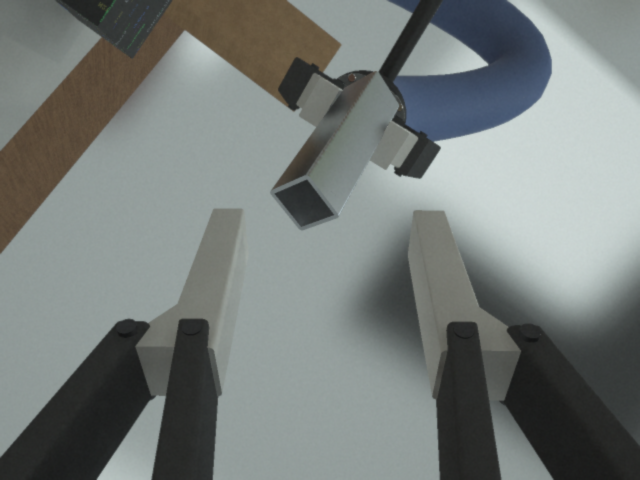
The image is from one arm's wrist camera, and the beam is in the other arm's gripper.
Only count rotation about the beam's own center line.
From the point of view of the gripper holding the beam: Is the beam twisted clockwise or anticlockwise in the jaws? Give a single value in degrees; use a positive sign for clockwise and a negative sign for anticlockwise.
-28
